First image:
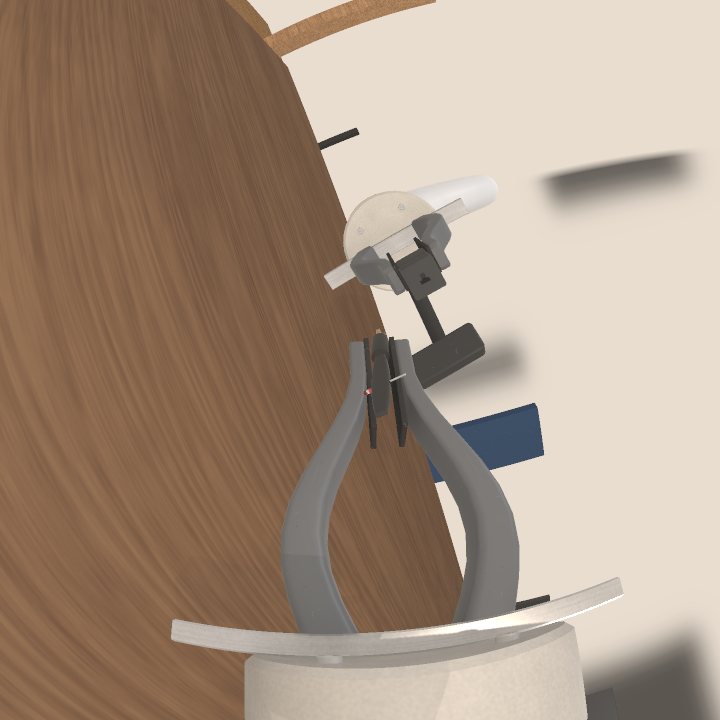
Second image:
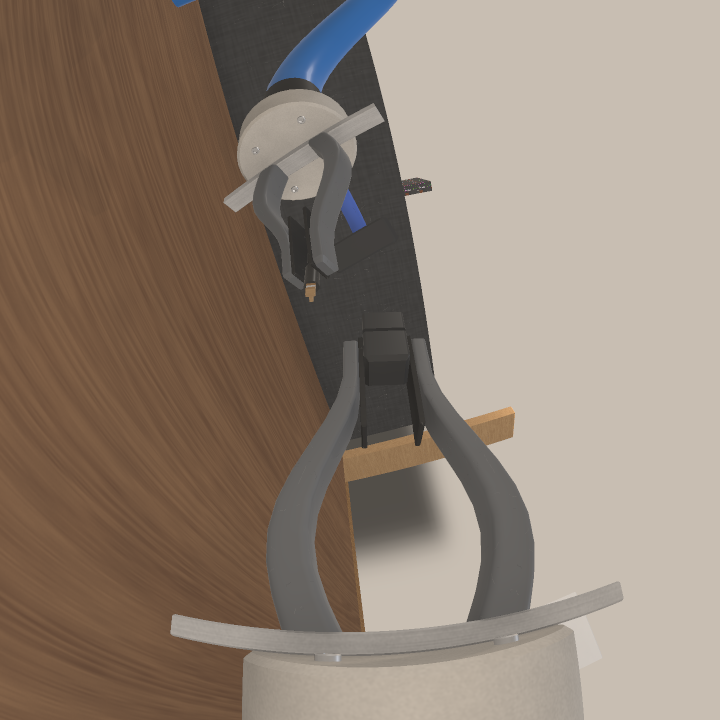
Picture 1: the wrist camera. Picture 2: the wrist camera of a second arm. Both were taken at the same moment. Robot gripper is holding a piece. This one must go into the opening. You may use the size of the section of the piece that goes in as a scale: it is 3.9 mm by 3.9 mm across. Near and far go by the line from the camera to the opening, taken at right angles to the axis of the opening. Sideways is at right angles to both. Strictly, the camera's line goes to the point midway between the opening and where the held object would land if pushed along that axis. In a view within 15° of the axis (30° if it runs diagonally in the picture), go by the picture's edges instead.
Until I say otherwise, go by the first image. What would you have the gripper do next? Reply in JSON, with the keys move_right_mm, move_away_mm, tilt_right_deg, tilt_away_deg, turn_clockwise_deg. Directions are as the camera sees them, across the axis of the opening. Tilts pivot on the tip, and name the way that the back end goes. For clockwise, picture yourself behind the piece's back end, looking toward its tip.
{"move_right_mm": 26.2, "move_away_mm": -12.5, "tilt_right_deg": 3, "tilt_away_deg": 1, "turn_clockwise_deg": -3}
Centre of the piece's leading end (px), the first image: [379, 332]
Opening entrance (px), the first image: [423, 278]
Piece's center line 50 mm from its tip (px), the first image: [381, 396]
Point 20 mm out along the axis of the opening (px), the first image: [433, 289]
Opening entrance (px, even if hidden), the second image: [382, 327]
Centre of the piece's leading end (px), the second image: [310, 298]
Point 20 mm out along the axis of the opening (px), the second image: [378, 297]
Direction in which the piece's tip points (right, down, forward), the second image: [0.07, 0.70, -0.71]
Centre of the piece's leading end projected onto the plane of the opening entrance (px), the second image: [308, 313]
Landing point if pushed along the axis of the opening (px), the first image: [378, 324]

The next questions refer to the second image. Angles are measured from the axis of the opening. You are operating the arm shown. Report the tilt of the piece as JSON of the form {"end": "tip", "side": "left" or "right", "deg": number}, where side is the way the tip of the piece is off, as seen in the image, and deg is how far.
{"end": "tip", "side": "right", "deg": 2}

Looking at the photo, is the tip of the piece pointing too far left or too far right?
It's pointing too far right.
